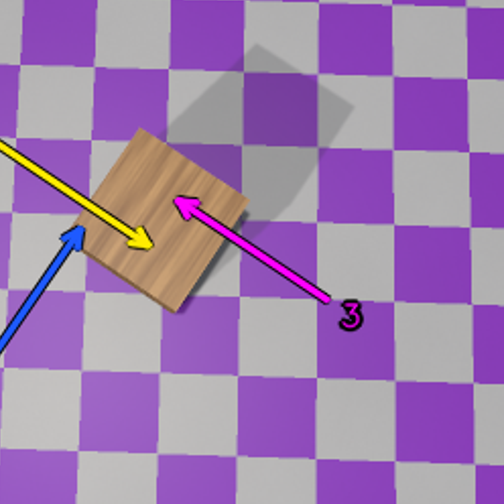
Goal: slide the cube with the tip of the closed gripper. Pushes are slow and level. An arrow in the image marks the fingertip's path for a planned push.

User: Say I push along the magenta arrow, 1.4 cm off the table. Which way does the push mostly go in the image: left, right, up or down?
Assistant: left

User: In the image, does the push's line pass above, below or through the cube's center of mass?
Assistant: Above it

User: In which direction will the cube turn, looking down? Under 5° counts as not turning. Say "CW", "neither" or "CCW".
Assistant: CCW
